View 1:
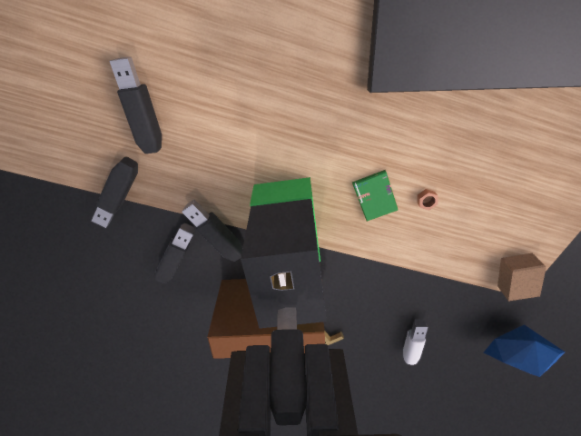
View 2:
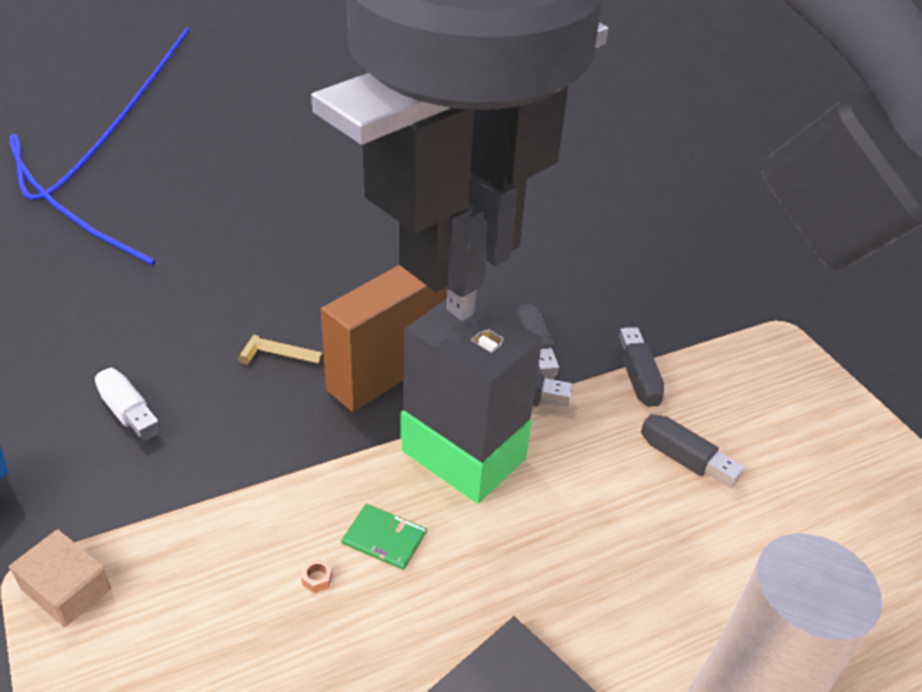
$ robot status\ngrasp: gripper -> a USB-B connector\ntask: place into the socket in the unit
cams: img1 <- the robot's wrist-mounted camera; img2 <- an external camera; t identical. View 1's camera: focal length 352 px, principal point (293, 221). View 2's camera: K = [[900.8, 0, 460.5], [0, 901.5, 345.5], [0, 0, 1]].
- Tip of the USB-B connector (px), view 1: (286, 314)
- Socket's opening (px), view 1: (282, 281)
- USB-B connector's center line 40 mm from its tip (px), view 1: (288, 412)
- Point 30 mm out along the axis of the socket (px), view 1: (280, 343)
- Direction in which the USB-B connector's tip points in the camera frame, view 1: [-0.03, -0.52, 0.85]
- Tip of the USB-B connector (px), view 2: (461, 311)
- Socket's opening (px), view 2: (488, 339)
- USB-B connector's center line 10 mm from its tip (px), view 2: (463, 289)
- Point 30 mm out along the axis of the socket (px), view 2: (495, 271)
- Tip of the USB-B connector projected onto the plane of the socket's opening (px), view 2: (461, 324)
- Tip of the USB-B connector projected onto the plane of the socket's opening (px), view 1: (286, 303)
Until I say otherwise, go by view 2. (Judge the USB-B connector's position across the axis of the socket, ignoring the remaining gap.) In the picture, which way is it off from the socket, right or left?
left
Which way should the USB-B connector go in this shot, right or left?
It should go right.
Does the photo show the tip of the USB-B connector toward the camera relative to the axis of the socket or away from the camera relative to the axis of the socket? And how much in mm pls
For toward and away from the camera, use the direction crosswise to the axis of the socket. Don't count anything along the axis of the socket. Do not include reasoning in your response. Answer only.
Away, 7.0 mm
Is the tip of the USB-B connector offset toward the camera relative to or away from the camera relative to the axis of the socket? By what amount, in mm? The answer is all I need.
Away, 7.0 mm
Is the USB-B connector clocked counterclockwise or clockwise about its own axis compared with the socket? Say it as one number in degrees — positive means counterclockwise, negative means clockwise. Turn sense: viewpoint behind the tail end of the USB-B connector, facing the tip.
-8
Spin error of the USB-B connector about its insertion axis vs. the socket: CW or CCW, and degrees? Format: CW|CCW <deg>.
CW 8
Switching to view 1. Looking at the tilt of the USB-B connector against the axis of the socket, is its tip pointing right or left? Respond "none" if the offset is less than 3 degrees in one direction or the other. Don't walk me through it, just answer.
none
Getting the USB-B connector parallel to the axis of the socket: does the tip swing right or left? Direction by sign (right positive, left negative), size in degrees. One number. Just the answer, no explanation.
+1
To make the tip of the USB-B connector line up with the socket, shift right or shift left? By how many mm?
Left, 2.2 mm
